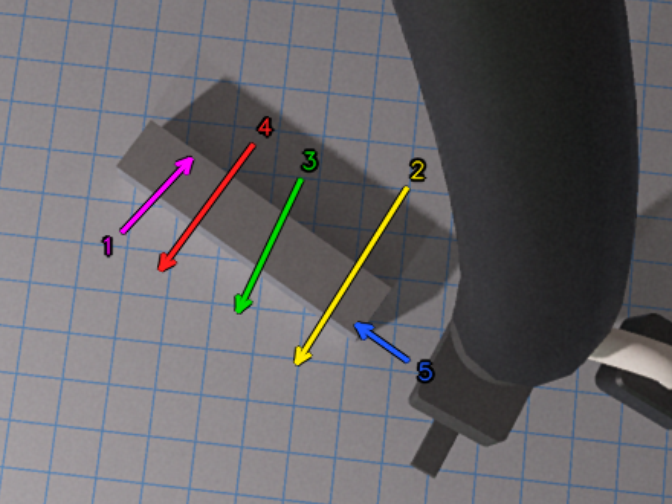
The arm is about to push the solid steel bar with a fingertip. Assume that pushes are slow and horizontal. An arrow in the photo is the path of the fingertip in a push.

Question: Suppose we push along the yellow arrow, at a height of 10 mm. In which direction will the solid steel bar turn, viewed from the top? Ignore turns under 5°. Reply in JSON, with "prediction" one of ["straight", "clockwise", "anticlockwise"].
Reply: {"prediction": "clockwise"}
